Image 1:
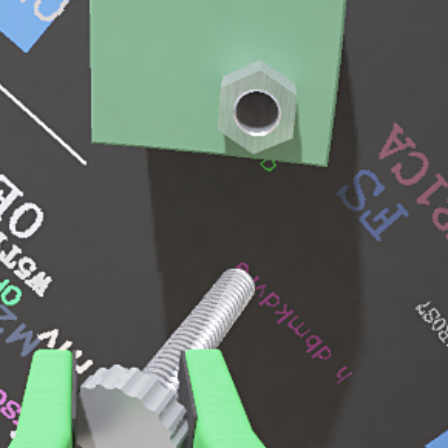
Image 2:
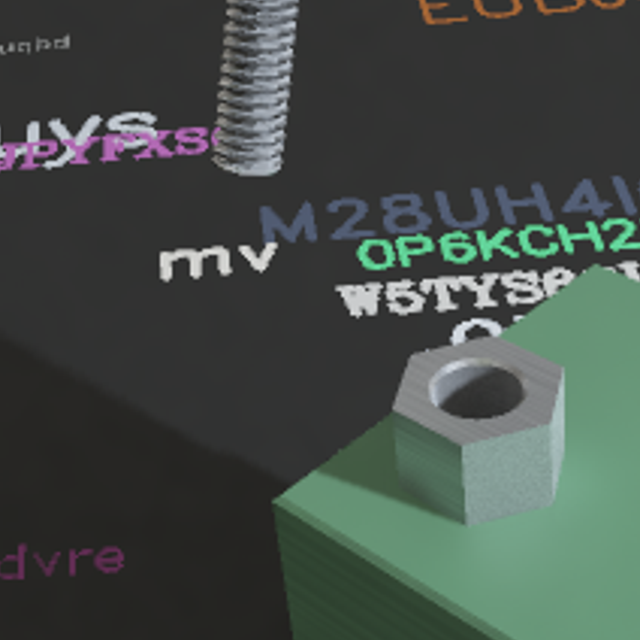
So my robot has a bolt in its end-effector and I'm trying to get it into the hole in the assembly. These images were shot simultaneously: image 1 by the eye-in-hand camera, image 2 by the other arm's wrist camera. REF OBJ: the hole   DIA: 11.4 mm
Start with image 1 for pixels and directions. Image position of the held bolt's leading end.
(238, 284)
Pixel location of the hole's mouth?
(256, 112)
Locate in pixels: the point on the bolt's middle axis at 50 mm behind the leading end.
(152, 395)
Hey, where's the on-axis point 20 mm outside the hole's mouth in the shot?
(255, 136)
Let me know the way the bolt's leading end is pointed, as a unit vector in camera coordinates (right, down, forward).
[0.53, -0.45, 0.72]
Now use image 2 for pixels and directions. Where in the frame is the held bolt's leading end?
(246, 165)
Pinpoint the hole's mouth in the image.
(478, 387)
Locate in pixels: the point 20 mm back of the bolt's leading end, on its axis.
(260, 24)
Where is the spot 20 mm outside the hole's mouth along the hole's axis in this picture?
(471, 259)
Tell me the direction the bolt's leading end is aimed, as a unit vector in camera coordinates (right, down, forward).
[-0.06, 0.91, 0.42]
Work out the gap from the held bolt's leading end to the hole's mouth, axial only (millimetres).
20 mm
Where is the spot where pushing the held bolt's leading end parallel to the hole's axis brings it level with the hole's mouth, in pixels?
(263, 281)
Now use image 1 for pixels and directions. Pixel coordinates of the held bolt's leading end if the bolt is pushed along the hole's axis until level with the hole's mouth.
(242, 249)
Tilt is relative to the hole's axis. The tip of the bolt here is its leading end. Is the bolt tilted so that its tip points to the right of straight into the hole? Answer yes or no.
yes
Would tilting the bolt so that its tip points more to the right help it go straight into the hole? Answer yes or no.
no
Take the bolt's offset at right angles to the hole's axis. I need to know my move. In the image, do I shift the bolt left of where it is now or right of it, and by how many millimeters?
Right of it, 1 mm
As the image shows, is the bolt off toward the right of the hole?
No
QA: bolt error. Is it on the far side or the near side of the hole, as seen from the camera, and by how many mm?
Far side, 41 mm
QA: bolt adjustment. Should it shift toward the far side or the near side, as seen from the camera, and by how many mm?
Near side, 41 mm
